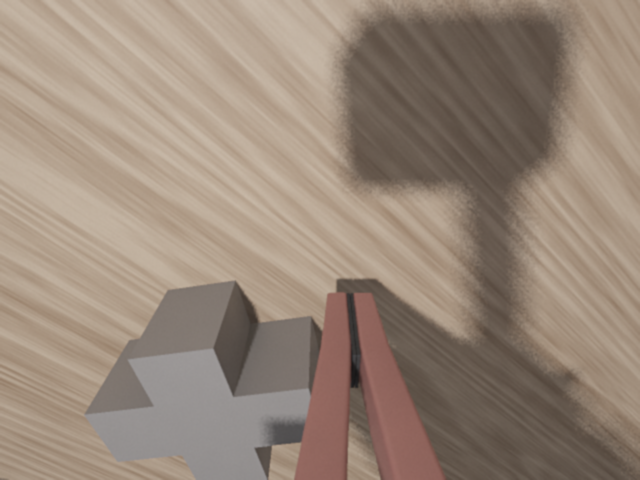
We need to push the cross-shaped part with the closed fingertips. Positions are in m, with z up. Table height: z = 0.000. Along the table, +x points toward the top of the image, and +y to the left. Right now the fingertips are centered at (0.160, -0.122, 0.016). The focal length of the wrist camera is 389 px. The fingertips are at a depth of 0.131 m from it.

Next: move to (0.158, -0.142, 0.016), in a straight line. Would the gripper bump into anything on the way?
No.

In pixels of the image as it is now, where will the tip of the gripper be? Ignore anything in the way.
(408, 313)

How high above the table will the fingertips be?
0.016 m

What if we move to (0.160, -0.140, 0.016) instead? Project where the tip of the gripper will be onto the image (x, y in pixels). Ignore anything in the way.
(404, 308)

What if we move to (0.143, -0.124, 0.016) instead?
(354, 345)

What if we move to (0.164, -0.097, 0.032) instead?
(269, 330)

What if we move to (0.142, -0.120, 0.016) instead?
(342, 346)

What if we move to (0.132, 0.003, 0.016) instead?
(13, 367)
